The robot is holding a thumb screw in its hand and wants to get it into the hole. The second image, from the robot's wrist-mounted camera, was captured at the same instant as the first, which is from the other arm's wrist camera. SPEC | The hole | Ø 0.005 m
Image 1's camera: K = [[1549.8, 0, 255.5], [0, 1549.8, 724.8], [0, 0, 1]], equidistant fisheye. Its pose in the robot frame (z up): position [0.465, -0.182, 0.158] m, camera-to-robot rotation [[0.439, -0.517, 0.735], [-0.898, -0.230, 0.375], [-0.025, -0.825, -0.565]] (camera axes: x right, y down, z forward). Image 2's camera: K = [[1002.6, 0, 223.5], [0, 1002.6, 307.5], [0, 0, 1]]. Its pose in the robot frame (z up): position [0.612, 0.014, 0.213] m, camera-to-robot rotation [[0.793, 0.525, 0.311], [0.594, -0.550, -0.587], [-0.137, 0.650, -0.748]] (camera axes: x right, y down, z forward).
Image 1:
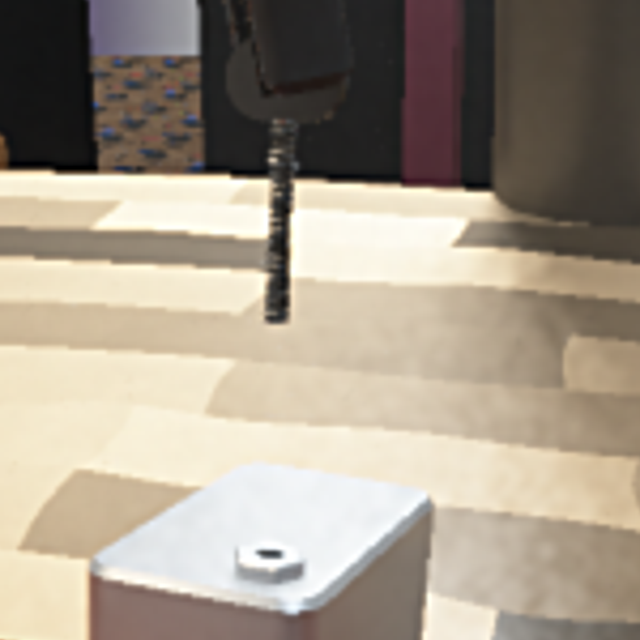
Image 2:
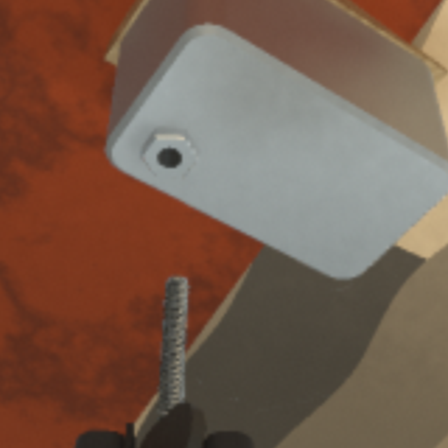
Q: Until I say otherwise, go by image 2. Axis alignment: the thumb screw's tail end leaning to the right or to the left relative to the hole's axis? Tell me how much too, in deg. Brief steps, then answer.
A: Tip at (177, 283)
30 mm back along its center line: (169, 422)
If it were straight, that would be at (169, 423)
The difference has a component of 0.5 px to the left
At about 6.65 px/mm, that's 0.5 / 6.65 = 0.1 mm
Its tail end leans asin(0.1 / 30) = 0° that way
So: 0°
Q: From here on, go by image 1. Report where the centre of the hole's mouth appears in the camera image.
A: (270, 553)
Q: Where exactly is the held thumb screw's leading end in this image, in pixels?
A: (276, 322)
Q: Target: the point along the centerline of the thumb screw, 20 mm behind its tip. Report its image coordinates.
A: (281, 186)
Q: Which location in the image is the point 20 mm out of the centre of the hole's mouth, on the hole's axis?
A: (275, 425)
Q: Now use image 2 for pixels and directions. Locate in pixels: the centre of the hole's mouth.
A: (169, 158)
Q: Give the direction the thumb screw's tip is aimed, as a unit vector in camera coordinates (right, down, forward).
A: [0.01, -0.72, 0.70]
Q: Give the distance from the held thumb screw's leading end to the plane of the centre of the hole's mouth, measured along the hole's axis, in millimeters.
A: 34.7
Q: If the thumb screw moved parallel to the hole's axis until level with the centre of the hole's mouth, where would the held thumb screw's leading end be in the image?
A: (183, 158)
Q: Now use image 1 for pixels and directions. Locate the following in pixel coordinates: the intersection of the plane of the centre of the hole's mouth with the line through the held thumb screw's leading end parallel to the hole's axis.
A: (266, 547)
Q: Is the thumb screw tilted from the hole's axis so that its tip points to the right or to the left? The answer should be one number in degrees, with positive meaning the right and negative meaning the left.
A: 0
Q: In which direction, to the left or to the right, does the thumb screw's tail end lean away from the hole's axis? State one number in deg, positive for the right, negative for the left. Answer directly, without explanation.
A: 0
